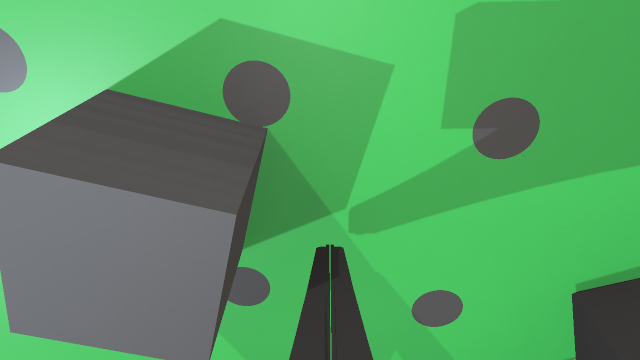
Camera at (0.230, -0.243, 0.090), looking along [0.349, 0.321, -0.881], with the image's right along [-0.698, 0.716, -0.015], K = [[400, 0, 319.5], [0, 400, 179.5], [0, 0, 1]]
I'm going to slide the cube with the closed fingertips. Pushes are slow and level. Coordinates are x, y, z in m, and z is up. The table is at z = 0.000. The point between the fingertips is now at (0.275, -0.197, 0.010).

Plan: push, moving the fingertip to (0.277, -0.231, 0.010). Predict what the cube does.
It slides, and turns counterclockwise by about 25° (seen from above).

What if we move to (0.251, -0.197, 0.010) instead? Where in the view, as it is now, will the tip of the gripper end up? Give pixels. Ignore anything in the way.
(404, 198)
